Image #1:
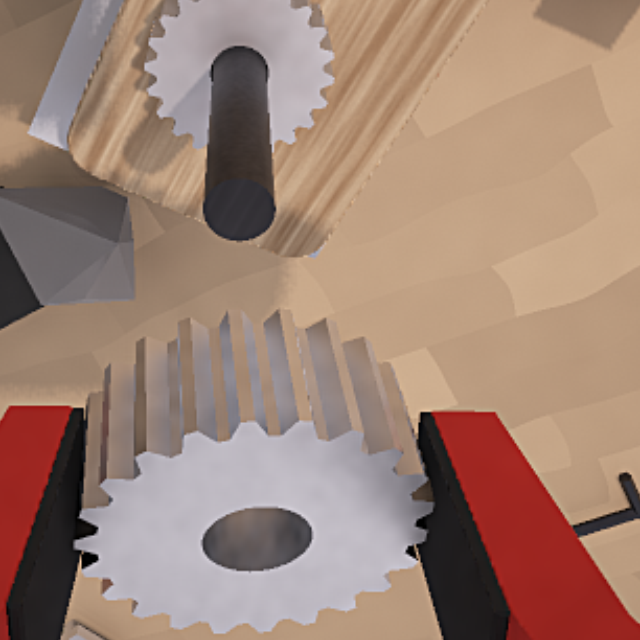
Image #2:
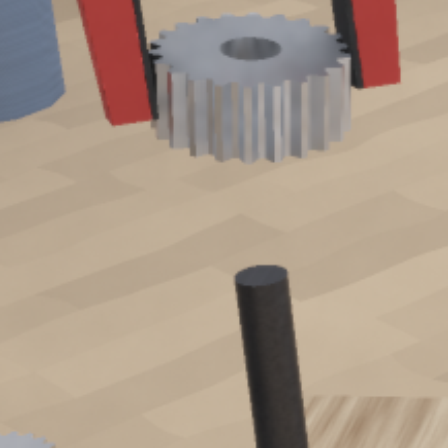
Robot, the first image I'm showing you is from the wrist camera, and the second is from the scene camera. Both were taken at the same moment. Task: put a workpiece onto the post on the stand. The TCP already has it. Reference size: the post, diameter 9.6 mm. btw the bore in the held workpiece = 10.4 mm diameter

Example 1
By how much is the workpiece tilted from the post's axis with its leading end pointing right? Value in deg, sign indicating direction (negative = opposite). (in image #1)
-5
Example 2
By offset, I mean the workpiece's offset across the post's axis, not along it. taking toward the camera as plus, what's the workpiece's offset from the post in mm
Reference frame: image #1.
-7.7 mm
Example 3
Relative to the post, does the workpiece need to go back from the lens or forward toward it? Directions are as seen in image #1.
Forward toward the lens, 7.7 mm.
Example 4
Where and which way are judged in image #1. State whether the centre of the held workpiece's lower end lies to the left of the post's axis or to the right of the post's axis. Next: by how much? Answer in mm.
Right, 0.5 mm
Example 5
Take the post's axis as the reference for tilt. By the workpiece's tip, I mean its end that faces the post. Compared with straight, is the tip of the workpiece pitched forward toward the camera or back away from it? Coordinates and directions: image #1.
The tip is pitched forward toward the camera.
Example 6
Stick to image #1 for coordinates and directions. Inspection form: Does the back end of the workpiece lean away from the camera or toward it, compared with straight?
The back end leans 5° away from the camera.
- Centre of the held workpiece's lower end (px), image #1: (244, 426)
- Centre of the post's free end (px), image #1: (239, 210)
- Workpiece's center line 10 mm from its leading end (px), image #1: (253, 507)
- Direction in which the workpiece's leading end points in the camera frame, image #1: [-0.08, -0.61, 0.79]
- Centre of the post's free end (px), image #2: (260, 275)
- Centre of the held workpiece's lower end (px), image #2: (251, 122)
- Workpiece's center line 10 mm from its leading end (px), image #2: (250, 68)
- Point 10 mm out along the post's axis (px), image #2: (254, 224)
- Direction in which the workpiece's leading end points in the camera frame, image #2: [-0.07, 0.88, 0.47]
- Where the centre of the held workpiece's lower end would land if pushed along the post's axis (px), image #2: (272, 290)
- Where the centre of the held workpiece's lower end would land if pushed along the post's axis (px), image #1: (243, 259)
